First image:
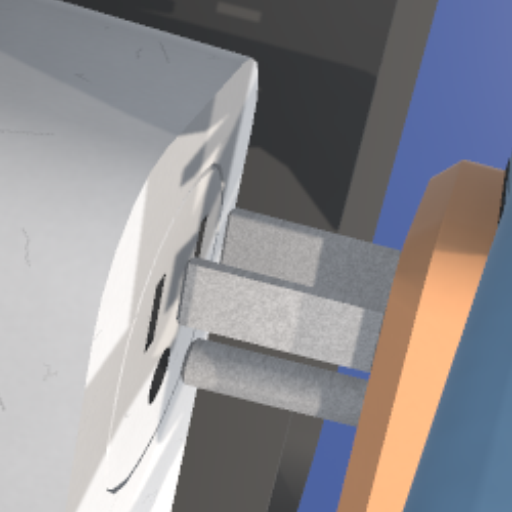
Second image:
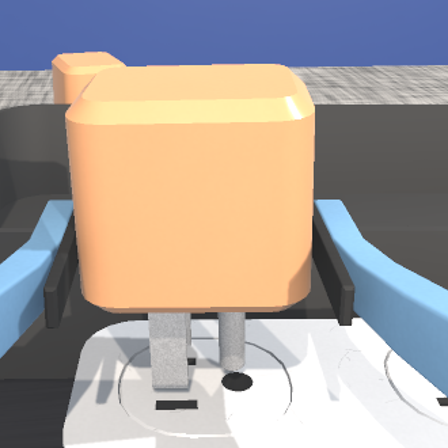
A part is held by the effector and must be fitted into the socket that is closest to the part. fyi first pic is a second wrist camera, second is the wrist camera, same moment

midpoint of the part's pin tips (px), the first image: [196, 308]
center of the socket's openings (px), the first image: [169, 325]
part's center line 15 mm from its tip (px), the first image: [347, 346]
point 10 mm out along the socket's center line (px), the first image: [272, 352]
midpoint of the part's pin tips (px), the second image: [200, 364]
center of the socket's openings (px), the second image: [205, 381]
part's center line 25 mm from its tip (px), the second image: [196, 243]
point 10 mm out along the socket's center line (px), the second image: [205, 333]
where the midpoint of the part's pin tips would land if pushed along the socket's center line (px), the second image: [200, 372]
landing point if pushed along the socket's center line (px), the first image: [179, 304]

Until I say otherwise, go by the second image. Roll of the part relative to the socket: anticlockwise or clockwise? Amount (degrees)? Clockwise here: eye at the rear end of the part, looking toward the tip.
3° clockwise

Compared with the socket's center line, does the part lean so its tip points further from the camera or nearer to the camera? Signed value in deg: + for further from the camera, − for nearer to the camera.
2

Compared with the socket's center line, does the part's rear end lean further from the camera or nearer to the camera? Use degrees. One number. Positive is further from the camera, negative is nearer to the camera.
-2

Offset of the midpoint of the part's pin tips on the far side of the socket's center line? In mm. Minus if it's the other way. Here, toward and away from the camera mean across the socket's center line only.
2.8

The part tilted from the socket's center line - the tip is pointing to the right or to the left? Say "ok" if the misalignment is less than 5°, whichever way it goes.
ok

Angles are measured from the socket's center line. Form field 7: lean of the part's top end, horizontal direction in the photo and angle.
Left, 2°
